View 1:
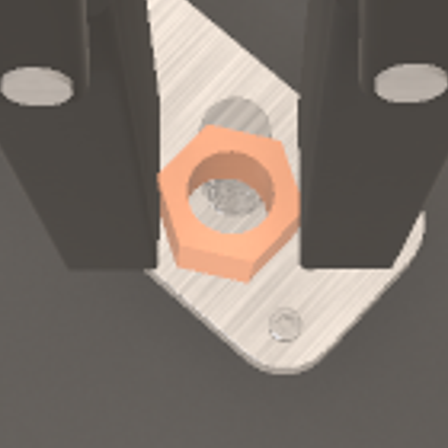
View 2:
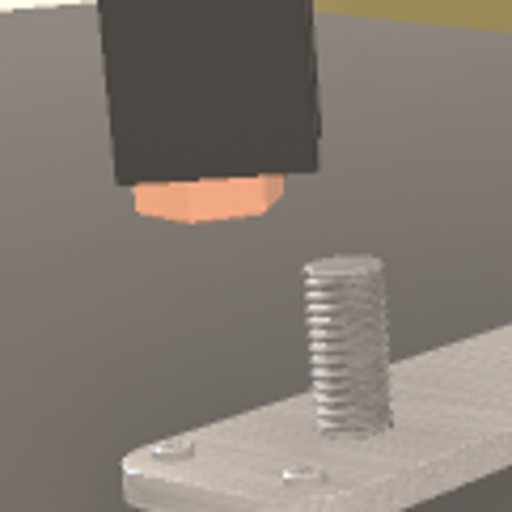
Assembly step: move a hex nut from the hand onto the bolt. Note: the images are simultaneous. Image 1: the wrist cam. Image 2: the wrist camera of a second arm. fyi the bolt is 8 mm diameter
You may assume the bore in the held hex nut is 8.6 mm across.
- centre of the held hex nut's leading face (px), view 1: [225, 217]
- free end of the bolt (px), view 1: [235, 130]
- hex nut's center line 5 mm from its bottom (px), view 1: [229, 199]
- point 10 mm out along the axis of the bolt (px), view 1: [234, 89]
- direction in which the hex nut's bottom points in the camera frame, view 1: [-0.05, 0.18, 0.98]
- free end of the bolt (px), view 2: [342, 263]
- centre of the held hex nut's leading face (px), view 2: [211, 205]
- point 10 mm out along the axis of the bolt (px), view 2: [335, 160]
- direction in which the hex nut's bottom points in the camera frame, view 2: [0.05, 0.95, 0.30]
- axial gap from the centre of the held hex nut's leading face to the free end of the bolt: 6.4 mm
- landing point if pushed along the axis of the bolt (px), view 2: [216, 270]
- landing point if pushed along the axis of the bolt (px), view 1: [226, 238]

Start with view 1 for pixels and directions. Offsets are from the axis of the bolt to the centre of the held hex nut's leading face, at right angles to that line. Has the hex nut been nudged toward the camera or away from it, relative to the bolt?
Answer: Toward it

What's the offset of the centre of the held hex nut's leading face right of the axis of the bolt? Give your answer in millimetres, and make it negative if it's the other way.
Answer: -1.2

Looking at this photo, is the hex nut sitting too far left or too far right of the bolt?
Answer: It's sitting too far left.

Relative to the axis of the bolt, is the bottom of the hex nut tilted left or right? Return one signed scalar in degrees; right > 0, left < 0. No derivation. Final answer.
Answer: -5

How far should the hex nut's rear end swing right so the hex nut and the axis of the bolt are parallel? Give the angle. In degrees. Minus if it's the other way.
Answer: -5

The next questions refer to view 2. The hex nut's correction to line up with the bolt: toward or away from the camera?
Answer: Toward

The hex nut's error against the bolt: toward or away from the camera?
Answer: Away

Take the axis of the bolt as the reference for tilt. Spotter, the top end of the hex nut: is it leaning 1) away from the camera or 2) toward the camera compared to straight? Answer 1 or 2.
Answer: 2
